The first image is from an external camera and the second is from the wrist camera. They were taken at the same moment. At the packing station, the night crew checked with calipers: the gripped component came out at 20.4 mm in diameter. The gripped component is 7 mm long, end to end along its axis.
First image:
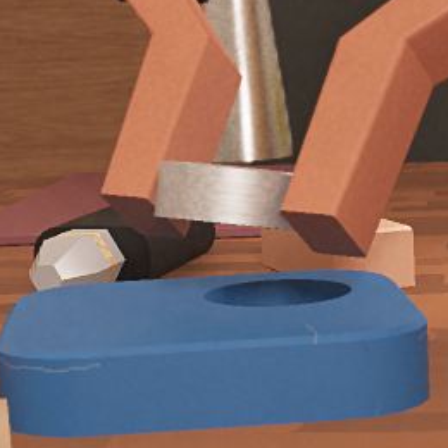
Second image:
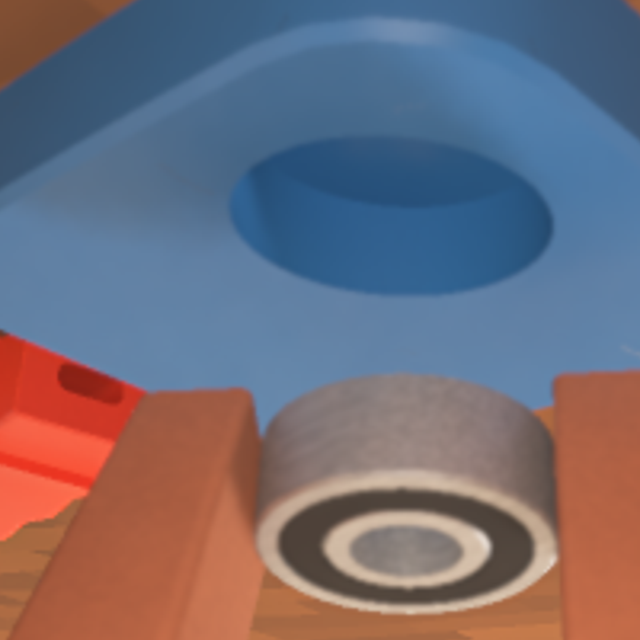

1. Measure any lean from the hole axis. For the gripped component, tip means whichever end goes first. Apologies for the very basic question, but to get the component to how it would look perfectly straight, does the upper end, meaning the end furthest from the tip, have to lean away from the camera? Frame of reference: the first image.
No
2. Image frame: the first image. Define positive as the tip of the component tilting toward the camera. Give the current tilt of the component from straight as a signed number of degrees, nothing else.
8
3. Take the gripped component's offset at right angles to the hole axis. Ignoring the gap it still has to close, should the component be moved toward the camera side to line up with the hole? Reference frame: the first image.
No
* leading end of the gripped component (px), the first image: (230, 224)
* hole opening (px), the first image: (277, 292)
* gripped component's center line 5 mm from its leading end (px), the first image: (233, 186)
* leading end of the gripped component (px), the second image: (408, 457)
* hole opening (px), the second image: (390, 224)
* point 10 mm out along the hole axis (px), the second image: (379, 366)
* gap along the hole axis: 11.5 mm
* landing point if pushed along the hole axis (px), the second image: (417, 307)
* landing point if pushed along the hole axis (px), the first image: (234, 308)
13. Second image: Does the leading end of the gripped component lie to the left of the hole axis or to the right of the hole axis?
right
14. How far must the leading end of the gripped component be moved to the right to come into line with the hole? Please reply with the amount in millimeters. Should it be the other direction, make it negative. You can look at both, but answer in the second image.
-2.3
